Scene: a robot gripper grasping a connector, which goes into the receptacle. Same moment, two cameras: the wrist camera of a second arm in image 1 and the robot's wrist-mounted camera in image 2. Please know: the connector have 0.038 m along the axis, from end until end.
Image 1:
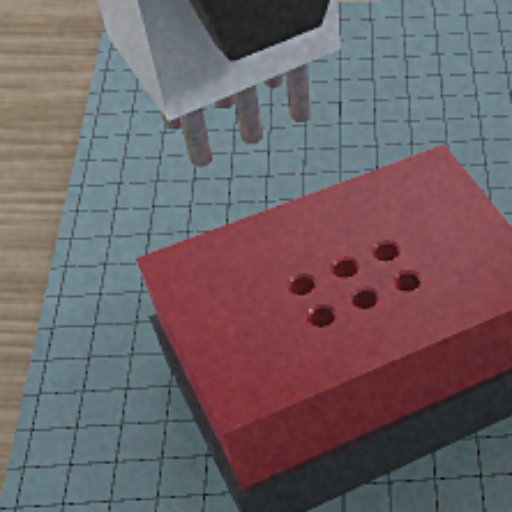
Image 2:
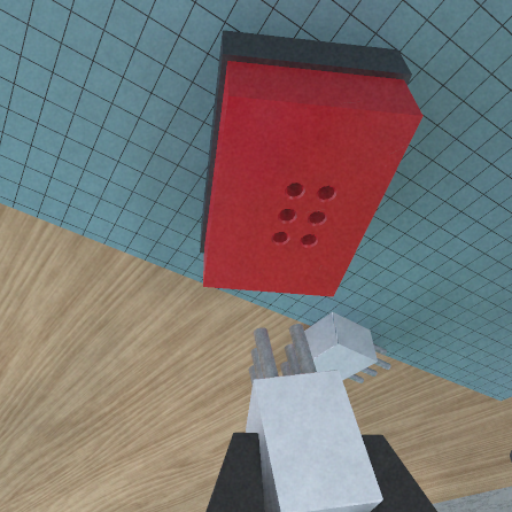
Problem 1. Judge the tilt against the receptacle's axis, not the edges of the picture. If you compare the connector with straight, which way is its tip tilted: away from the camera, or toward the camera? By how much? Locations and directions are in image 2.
Toward the camera, 2 degrees

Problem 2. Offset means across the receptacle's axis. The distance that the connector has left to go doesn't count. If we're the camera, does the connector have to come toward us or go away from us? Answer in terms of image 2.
toward us

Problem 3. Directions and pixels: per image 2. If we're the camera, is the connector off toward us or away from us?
away from us

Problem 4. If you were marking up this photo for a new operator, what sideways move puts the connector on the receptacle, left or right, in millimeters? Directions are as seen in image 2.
Right, 10.8 mm

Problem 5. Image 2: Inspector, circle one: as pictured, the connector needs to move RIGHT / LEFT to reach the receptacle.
Right

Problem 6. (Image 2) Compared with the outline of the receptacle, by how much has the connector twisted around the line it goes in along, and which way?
Anticlockwise, 6°.

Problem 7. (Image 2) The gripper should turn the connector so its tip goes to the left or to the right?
So the tip goes to the right.

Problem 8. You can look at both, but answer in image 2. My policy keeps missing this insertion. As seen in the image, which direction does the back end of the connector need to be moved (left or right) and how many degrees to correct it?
Left, 8 degrees

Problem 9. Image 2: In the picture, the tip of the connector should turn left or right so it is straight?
right
